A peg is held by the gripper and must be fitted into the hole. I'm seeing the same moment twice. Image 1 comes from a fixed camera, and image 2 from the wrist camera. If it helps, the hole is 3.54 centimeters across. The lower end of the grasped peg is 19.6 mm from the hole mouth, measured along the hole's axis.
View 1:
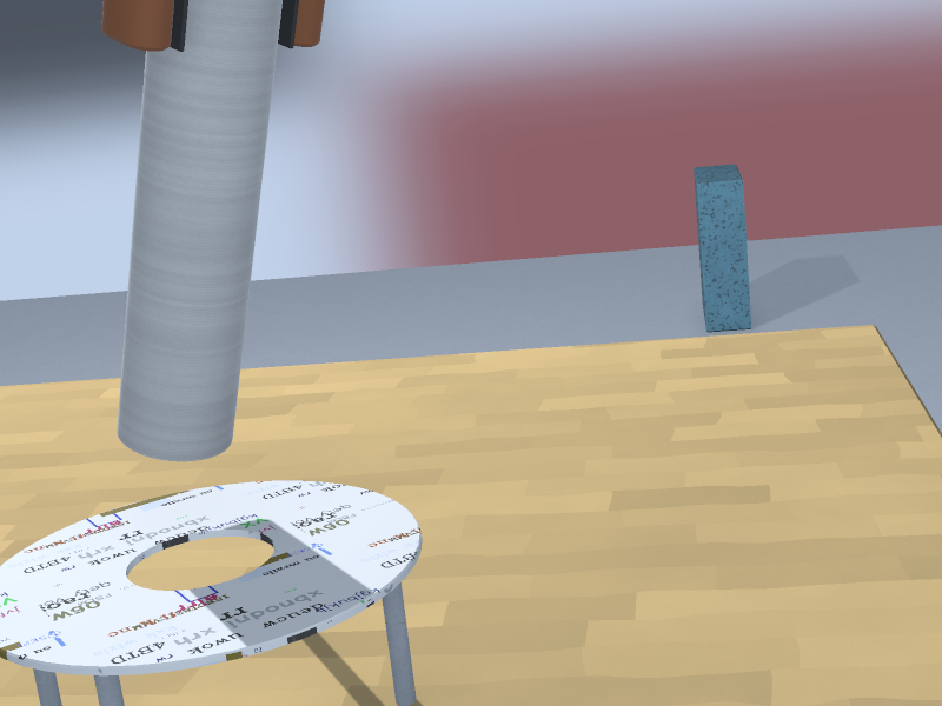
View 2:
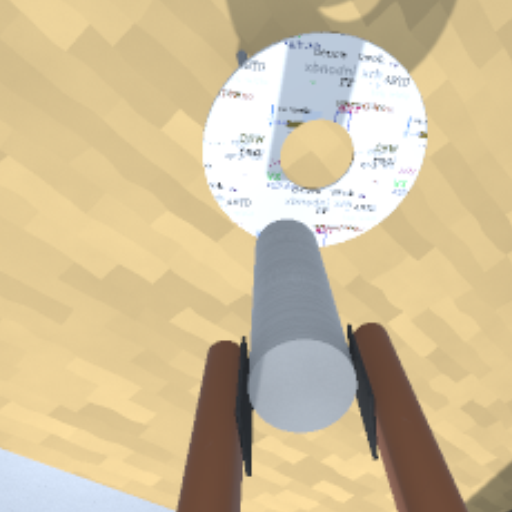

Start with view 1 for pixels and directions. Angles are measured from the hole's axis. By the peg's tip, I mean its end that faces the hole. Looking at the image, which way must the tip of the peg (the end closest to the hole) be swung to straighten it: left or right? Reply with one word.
right

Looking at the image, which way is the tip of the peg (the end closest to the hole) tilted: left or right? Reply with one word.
left

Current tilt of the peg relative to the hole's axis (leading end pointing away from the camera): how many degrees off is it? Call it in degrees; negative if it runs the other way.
+13

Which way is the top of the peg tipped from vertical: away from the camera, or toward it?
toward

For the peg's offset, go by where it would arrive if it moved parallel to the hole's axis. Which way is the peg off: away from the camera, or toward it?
away
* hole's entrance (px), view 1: (200,558)
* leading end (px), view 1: (175,433)
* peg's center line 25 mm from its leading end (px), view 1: (183,347)
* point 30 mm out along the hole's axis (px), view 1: (180,439)
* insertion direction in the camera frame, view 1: [0.11, 0.96, 0.26]
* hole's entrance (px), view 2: (317,156)
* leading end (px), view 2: (286,249)
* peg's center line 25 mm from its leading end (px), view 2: (288,267)
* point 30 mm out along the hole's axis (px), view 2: (331,187)
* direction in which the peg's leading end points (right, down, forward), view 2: [-0.08, -0.38, 0.92]
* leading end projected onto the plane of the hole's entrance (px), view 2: (280,227)
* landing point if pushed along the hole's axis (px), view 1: (187,502)
